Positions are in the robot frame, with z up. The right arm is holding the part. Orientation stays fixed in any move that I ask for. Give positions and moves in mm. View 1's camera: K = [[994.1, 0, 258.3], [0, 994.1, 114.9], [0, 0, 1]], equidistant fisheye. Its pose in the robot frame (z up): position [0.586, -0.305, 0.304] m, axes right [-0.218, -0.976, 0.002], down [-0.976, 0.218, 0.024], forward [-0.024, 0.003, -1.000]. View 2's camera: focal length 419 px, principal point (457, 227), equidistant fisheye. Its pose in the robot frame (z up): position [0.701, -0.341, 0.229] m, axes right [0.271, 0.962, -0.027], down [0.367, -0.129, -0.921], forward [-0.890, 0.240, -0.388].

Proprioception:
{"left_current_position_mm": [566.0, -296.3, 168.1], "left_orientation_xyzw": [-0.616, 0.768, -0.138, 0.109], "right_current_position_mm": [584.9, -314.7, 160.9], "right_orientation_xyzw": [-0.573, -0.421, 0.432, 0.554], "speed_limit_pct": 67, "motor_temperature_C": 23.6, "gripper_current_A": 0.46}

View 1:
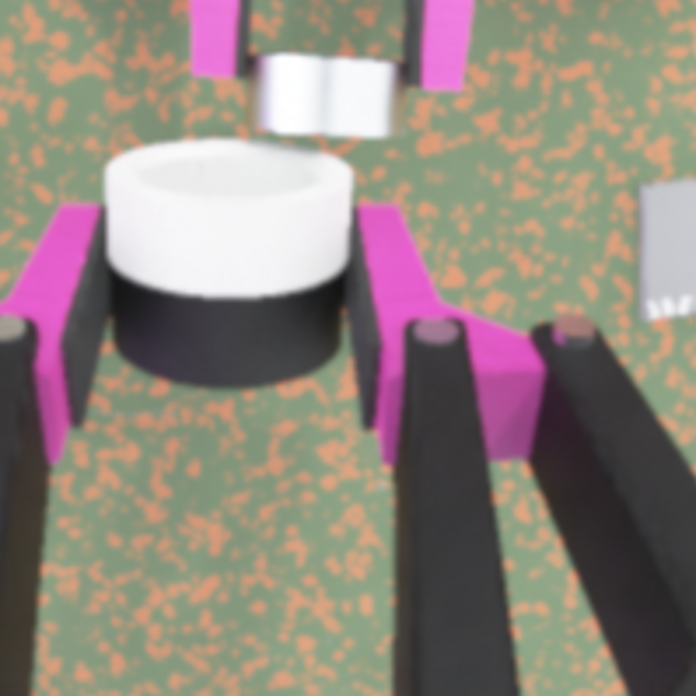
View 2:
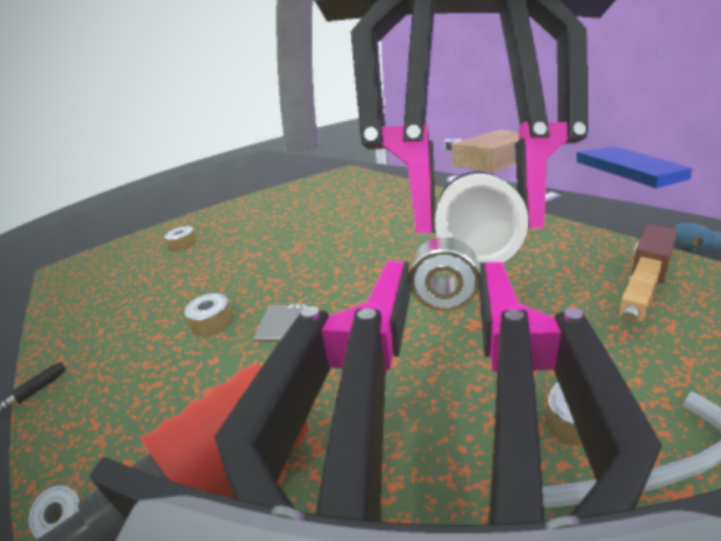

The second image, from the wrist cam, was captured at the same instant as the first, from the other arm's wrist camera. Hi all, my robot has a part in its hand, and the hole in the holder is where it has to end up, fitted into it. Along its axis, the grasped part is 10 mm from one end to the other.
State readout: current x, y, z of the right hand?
[584.9, -314.7, 160.9]

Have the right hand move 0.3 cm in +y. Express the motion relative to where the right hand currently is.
[0.0, 3.0, 0.0]
